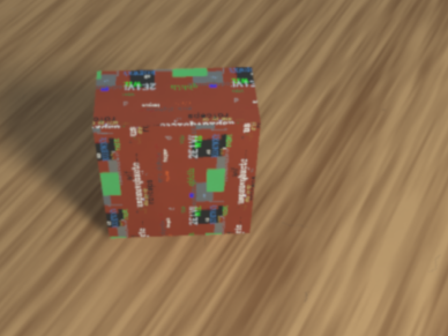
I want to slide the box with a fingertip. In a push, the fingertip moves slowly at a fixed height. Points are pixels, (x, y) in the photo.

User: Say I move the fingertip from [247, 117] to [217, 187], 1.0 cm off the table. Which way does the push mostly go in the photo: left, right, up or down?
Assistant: down

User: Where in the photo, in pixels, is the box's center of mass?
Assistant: [177, 156]

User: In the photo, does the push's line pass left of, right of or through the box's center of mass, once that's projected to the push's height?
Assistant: Right of it

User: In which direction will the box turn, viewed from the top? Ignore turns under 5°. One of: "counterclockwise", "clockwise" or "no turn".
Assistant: clockwise
